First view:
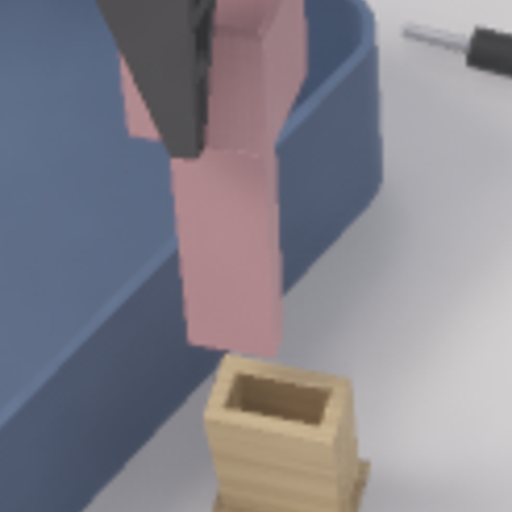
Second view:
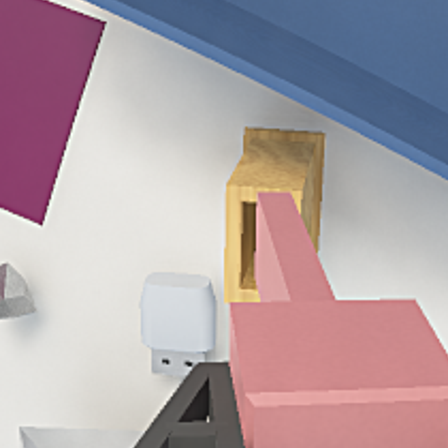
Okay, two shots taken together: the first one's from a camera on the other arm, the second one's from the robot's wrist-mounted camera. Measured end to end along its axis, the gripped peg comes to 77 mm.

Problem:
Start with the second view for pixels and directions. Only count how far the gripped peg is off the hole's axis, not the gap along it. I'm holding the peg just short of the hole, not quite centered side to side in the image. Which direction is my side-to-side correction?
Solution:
Leftward.
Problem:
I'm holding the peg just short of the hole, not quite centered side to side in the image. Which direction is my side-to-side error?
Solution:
Rightward.
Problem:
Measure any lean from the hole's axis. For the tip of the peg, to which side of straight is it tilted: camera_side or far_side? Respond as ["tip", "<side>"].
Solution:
["tip", "far_side"]
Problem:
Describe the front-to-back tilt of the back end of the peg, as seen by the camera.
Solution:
Leaning toward the camera
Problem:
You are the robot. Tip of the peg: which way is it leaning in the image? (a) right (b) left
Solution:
b
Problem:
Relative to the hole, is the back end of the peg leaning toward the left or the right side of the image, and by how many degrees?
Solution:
Toward the right side, 13 degrees
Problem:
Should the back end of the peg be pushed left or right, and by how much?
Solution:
Left, 13°
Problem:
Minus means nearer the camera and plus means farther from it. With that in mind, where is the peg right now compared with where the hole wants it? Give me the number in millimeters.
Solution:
-8.8 mm
